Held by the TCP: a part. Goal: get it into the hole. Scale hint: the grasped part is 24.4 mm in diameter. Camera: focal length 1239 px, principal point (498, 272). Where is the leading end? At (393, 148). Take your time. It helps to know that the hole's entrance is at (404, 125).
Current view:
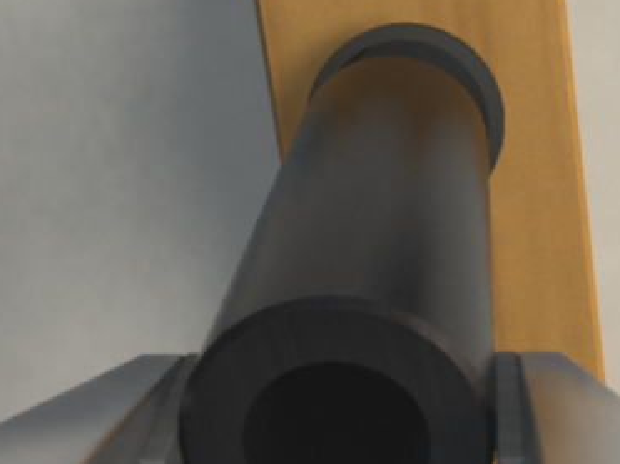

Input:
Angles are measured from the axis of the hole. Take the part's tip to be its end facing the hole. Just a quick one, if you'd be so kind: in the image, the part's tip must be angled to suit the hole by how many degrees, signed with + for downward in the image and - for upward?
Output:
+9.7°

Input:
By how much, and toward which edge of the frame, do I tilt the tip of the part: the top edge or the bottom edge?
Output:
9.7° toward the bottom edge

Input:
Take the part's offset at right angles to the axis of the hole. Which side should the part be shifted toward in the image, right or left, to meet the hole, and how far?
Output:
Left, 1 mm

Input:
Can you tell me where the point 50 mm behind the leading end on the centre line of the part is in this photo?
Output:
(360, 319)

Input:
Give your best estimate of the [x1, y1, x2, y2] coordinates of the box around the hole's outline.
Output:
[320, 39, 488, 208]

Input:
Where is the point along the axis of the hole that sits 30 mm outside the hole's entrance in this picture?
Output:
(378, 157)

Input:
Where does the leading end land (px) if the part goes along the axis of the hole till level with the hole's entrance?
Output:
(410, 126)

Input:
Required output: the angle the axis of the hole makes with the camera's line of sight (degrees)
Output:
9.7 deg

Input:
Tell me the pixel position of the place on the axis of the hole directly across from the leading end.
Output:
(386, 148)

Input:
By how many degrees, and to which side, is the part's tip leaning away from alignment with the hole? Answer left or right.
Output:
2.9 degrees, left

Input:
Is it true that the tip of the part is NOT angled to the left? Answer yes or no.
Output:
no

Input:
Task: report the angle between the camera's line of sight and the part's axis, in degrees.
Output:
18.6 deg

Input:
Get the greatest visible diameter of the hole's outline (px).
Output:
170 px

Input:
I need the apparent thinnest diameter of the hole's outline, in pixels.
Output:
165 px

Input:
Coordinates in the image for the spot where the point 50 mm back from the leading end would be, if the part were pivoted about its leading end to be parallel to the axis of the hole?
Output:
(329, 231)

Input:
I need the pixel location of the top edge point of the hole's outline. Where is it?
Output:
(402, 39)

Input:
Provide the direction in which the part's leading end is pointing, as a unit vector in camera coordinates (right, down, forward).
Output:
[-0.02, -0.41, 0.91]

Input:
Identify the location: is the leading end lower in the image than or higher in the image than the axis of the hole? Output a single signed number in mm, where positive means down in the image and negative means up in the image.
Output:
0

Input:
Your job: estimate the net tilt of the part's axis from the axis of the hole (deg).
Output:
10.1 deg
